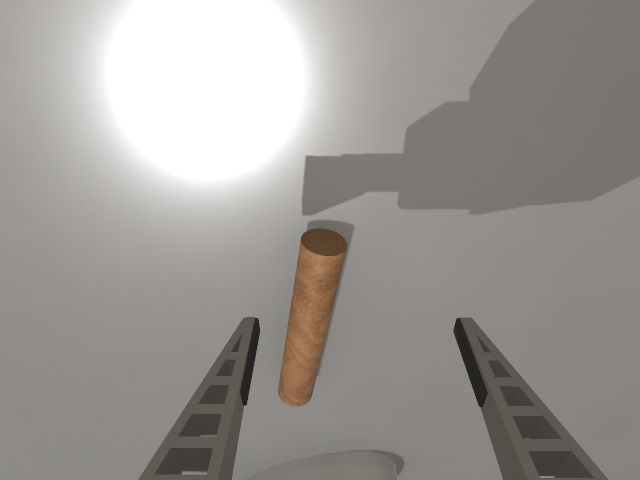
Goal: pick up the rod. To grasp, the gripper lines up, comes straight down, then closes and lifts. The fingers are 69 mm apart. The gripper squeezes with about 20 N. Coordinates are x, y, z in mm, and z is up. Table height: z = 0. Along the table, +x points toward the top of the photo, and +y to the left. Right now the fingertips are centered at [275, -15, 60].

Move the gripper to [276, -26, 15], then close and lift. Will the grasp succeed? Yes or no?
No

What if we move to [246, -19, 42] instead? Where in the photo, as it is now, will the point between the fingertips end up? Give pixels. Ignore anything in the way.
[359, 341]
